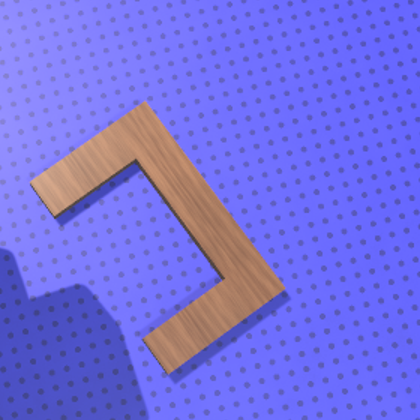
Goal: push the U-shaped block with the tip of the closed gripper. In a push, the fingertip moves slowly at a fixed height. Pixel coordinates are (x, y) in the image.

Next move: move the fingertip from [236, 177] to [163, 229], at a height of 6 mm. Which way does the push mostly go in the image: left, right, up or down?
left

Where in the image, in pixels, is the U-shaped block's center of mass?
[169, 226]

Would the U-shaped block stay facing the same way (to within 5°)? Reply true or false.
true
